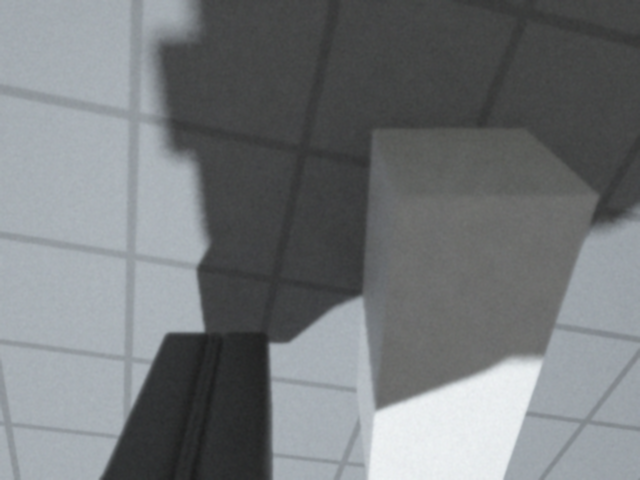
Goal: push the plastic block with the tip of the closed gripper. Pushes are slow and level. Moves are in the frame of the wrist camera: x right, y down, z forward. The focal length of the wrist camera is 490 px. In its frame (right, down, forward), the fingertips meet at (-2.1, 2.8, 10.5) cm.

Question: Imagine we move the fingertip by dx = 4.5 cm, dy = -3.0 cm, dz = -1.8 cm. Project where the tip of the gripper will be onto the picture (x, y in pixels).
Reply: (454, 230)

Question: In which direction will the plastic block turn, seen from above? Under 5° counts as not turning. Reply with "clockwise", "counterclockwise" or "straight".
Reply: clockwise

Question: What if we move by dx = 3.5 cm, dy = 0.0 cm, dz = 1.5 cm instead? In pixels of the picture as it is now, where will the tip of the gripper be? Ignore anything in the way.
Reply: (377, 357)

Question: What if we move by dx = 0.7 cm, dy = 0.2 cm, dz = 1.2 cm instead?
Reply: (260, 366)
